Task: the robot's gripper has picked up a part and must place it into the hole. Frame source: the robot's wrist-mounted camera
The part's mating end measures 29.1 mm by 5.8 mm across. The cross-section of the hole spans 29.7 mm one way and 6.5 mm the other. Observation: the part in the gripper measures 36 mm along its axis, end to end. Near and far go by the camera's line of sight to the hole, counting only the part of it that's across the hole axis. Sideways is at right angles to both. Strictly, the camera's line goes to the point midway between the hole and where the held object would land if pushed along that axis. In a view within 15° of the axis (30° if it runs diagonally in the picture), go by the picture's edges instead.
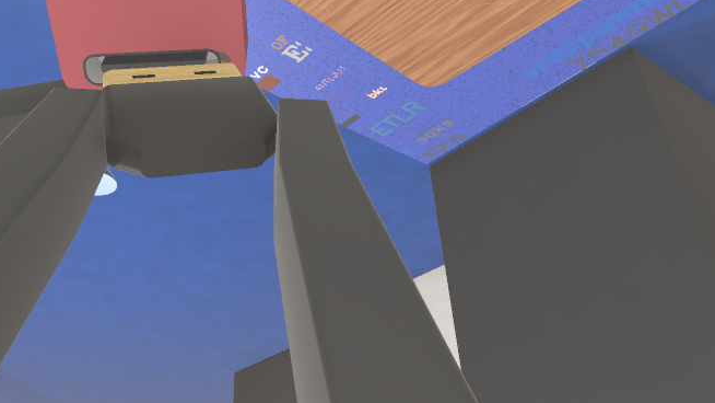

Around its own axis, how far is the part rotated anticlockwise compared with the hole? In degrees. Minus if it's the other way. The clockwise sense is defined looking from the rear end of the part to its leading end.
-6

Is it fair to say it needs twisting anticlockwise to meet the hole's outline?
Yes

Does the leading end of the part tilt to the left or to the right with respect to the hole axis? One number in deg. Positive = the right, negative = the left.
-15

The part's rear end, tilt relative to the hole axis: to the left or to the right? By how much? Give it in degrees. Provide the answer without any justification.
right, 15°

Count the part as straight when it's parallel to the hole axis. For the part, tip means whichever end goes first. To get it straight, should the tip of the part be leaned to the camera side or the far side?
Lean it 8° to the camera side.
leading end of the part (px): (171, 78)
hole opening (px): (152, 67)
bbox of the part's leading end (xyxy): [102, 62, 236, 94]
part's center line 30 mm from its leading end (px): (197, 141)
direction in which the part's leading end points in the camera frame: [-0.26, -0.44, 0.86]
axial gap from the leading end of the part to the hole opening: 5.4 mm
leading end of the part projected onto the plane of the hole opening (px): (174, 68)
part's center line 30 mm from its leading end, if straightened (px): (150, 149)
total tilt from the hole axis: 16°
